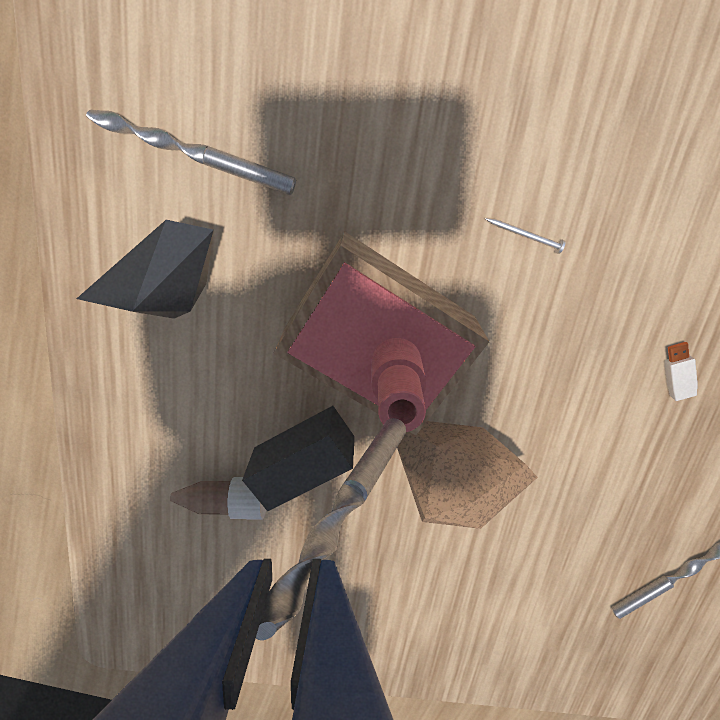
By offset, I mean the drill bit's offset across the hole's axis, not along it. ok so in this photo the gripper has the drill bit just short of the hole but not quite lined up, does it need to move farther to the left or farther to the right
farther to the right
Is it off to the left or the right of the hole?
left
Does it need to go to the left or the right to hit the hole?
right
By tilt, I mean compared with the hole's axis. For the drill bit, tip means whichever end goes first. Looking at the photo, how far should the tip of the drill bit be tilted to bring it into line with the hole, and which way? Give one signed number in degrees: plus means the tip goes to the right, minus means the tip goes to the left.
-20.0°
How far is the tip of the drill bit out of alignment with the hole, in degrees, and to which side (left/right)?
20.0 degrees, right
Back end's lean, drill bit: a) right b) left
b
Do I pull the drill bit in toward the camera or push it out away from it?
Pull it in toward the camera, 3.0 mm.
